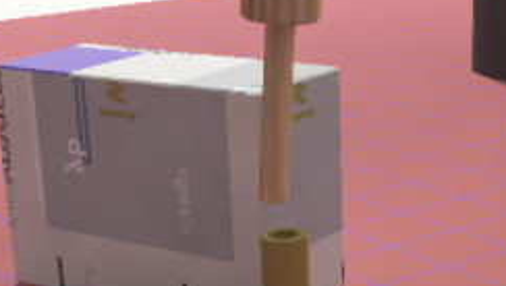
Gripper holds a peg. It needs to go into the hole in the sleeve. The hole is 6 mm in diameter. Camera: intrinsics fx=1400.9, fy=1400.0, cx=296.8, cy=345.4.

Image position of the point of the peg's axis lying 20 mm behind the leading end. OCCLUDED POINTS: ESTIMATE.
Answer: (277, 101)
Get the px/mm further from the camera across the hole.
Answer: 1.5
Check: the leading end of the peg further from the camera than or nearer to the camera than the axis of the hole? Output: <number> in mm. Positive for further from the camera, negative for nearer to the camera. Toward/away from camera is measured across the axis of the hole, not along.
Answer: 2.4
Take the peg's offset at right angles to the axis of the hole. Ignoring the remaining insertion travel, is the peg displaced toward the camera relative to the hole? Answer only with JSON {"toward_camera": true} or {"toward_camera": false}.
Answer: {"toward_camera": false}
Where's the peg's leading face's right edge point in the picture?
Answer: (287, 200)
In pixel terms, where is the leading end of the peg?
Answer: (272, 200)
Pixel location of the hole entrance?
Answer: (283, 234)
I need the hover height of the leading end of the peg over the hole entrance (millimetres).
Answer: 6.4
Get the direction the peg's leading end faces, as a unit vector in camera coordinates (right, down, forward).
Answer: [-0.05, 0.90, 0.43]
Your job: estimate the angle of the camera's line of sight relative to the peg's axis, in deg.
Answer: 70.7
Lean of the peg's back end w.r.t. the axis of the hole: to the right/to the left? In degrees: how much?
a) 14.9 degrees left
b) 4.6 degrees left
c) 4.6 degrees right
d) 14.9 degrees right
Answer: c
